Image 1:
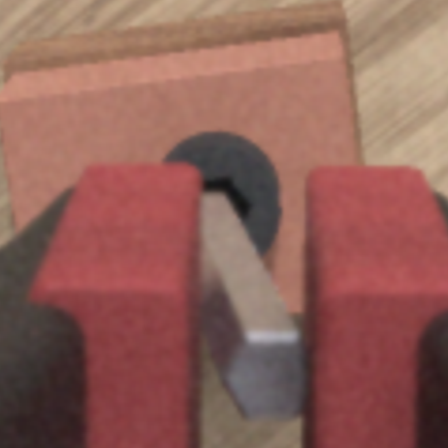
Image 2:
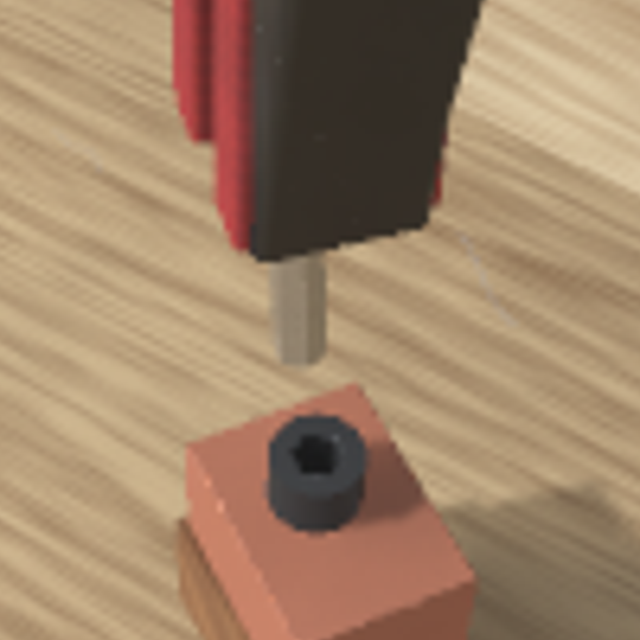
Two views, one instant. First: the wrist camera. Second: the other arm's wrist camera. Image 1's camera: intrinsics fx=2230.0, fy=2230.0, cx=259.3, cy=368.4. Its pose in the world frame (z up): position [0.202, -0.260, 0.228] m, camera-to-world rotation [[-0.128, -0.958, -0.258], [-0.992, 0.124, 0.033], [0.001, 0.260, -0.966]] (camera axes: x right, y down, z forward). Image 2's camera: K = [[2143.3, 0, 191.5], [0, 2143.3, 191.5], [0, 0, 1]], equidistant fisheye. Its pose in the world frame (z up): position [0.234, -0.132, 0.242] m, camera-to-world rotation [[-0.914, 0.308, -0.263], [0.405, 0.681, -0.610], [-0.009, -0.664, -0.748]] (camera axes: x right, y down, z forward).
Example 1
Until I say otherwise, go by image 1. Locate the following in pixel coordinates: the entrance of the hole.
[215, 211]
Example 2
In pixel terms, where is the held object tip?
[204, 225]
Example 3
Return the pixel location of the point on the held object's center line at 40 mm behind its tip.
[257, 346]
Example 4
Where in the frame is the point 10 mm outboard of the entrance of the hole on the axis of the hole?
[212, 235]
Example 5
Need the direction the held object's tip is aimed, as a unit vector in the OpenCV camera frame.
[-0.10, -0.24, 0.97]
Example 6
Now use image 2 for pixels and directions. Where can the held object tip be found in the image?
[299, 351]
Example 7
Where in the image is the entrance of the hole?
[317, 454]
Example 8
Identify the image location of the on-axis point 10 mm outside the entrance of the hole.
[321, 402]
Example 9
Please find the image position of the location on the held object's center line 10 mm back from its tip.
[297, 285]
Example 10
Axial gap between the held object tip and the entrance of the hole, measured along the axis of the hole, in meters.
0.0207 m
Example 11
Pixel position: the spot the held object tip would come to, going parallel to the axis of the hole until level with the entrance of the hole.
[294, 463]
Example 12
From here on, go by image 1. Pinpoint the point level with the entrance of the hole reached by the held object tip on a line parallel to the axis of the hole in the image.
[210, 177]
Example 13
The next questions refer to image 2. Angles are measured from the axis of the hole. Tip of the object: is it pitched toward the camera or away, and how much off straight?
Toward, 4.9°
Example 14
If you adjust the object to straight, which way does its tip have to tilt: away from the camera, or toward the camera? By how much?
Away from the camera, 4.9 degrees
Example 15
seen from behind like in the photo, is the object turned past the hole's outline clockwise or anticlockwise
clockwise
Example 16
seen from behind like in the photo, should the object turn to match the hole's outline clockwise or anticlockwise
anticlockwise
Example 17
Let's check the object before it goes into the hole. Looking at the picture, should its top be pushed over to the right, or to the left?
Right
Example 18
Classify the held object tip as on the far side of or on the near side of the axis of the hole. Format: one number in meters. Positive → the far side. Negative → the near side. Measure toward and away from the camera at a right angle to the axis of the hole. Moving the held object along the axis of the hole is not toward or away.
-0.0014
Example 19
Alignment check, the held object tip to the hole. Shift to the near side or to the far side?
far side
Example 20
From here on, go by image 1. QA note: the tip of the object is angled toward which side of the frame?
Left
